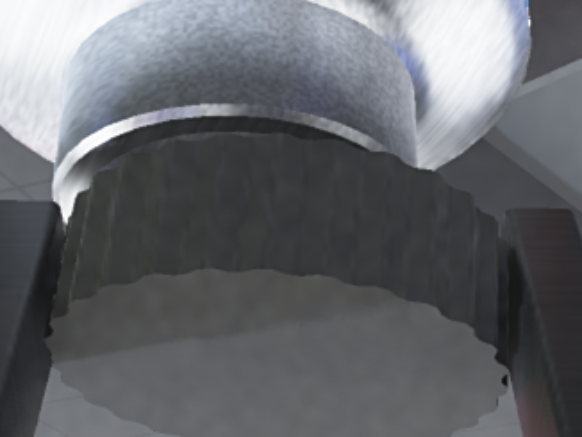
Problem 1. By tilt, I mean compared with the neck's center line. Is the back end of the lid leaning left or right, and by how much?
Left, 4.4°
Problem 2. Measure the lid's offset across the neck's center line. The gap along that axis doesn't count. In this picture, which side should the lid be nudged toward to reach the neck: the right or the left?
It should be nudged toward the left.
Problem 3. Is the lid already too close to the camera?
Yes
